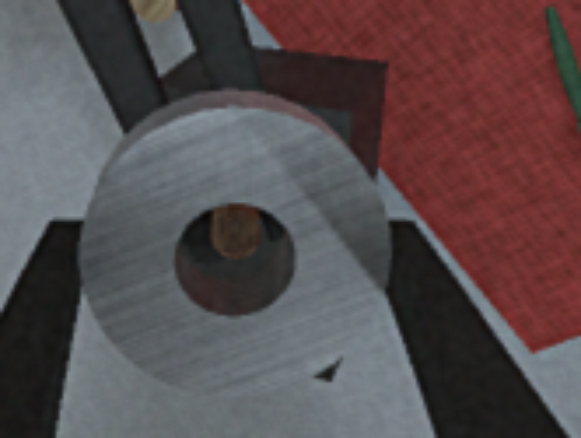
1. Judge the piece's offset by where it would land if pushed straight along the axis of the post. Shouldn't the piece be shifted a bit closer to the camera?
No
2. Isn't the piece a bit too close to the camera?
Yes
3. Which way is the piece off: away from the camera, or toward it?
toward
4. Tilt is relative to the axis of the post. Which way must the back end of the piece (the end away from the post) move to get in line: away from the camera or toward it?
Toward it
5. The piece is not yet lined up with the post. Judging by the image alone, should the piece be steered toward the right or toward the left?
Toward the right
